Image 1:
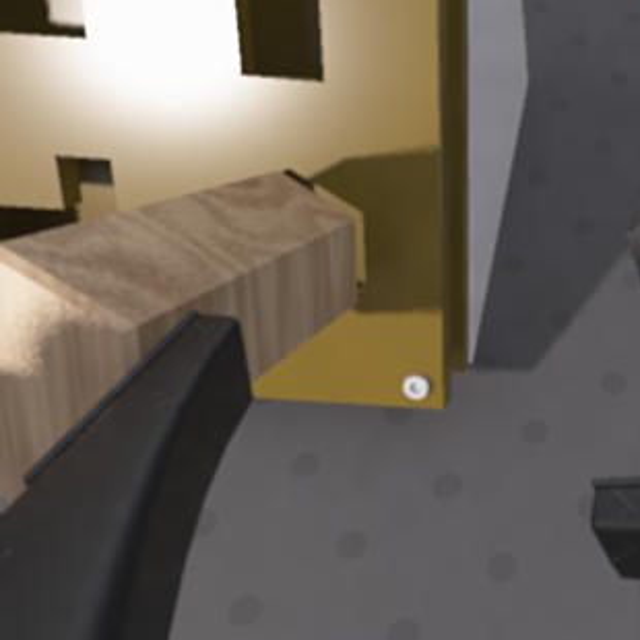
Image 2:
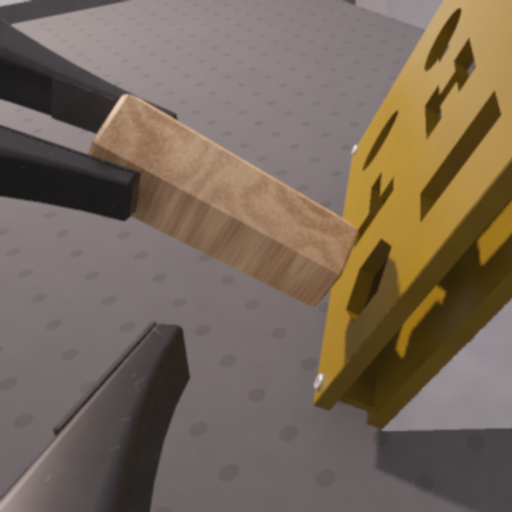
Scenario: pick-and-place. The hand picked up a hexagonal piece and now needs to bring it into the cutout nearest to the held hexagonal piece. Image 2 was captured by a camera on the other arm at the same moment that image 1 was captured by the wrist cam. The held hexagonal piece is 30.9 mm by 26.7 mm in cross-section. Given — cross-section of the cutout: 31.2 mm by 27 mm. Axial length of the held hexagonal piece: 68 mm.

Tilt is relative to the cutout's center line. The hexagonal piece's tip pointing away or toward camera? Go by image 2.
away
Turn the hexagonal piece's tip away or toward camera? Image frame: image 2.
toward
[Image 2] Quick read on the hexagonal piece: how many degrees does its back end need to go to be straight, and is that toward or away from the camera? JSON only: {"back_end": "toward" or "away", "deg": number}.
{"back_end": "away", "deg": 2}
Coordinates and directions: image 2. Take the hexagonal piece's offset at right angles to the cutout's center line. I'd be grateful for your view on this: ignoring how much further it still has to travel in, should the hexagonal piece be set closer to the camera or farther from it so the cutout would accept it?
farther
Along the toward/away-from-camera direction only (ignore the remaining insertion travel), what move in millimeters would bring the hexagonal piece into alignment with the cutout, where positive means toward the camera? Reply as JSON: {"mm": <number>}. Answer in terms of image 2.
{"mm": -4}
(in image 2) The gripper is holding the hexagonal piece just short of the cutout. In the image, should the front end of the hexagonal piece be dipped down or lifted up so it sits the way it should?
up
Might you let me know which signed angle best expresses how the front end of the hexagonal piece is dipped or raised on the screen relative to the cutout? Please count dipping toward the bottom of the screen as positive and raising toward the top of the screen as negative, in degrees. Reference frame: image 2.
+4°
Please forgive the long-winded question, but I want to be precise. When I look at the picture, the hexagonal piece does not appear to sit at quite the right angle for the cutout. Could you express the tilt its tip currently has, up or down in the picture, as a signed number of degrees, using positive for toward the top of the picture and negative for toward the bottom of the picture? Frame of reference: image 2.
-4°
